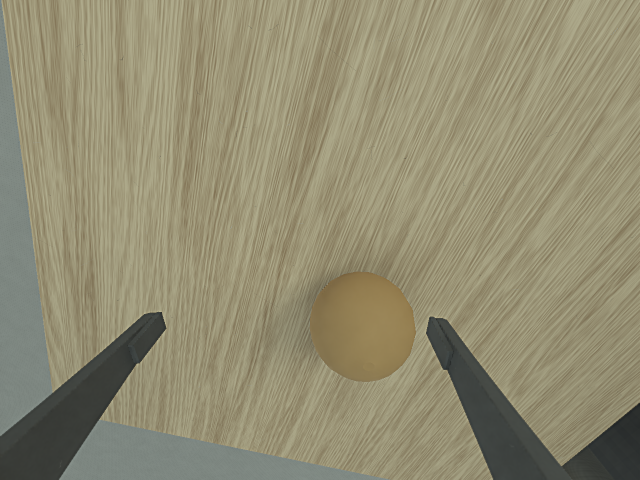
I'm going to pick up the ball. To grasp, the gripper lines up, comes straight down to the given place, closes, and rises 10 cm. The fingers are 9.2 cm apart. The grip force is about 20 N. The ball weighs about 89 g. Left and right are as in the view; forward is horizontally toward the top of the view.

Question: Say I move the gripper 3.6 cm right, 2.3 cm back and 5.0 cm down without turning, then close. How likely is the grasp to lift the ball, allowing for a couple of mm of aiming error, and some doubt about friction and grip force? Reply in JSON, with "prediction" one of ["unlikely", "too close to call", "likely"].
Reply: {"prediction": "unlikely"}

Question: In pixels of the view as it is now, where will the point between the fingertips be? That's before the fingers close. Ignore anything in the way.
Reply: (370, 292)

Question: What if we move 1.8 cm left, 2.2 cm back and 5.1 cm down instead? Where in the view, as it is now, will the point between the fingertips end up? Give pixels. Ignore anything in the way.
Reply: (273, 289)

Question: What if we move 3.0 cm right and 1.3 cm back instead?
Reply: (378, 350)
